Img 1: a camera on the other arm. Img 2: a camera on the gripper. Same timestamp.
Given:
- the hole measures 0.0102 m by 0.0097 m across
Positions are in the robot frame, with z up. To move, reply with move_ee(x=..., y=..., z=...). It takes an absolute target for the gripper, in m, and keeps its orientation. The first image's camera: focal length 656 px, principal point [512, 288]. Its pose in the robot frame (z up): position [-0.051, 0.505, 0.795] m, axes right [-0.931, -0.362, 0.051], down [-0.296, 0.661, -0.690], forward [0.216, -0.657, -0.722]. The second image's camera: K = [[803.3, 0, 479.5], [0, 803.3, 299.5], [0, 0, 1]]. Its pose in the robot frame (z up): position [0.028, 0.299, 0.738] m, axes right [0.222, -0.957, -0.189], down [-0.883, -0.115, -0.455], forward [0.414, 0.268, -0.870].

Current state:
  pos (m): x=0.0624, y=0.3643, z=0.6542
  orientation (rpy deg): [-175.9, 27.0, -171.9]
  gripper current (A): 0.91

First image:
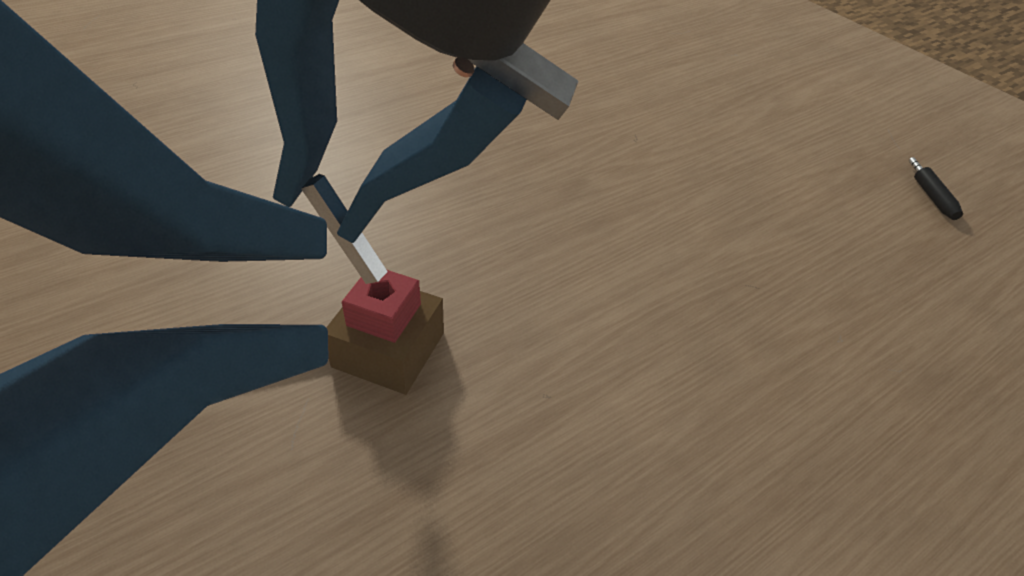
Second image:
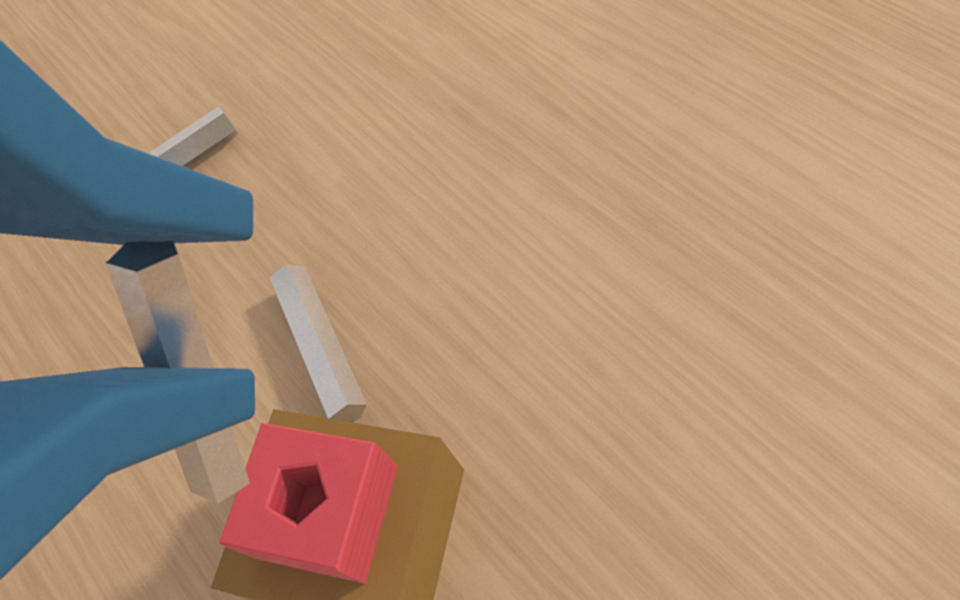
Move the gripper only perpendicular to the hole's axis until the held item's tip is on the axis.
move_ee(x=0.0652, y=0.3585, z=0.6542)
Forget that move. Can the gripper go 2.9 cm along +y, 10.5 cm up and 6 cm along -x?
move_ee(x=0.0024, y=0.3933, z=0.7592)
